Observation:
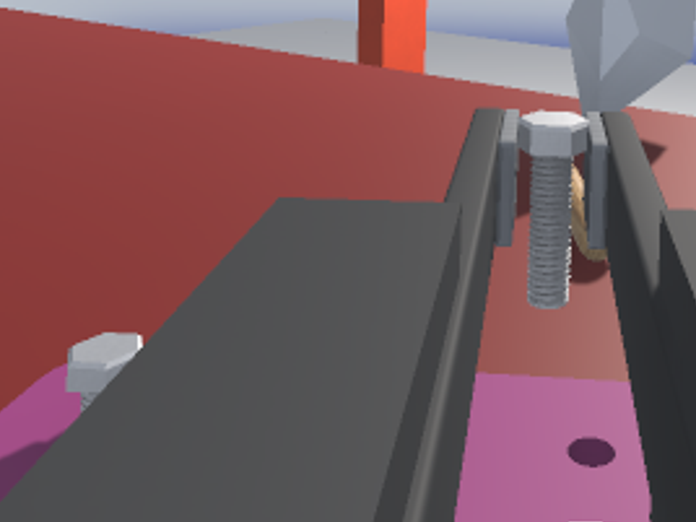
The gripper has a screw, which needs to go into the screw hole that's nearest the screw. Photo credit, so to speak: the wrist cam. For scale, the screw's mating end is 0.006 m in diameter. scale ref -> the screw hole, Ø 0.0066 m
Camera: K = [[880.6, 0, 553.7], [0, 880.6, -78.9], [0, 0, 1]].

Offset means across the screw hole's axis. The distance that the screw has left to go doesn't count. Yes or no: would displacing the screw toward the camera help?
Yes
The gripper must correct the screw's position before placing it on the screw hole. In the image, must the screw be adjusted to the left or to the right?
To the right
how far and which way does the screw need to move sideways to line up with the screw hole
6.7 mm right
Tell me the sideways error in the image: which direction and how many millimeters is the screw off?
Left, 6.7 mm
